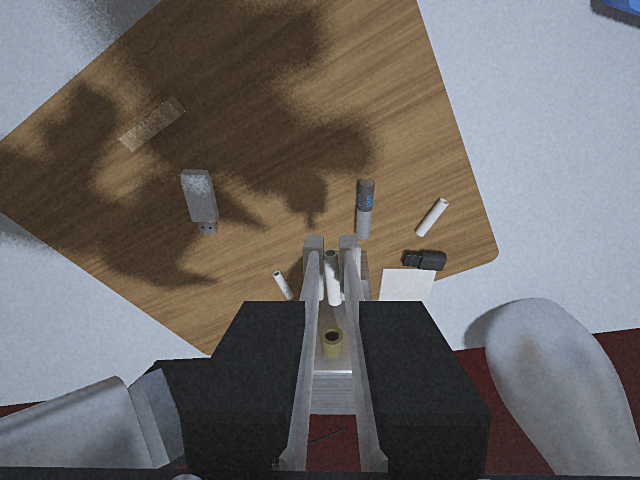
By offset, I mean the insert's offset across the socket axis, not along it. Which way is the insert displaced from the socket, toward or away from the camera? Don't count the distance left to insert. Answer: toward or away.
away
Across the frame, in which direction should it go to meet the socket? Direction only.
left
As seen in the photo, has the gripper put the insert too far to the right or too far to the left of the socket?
It has put it too far to the right.
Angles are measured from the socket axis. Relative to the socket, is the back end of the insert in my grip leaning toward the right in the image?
No
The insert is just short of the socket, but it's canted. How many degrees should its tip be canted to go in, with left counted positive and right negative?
+4°
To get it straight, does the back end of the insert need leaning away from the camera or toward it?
Toward the camera
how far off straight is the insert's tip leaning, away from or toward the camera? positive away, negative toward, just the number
-4°
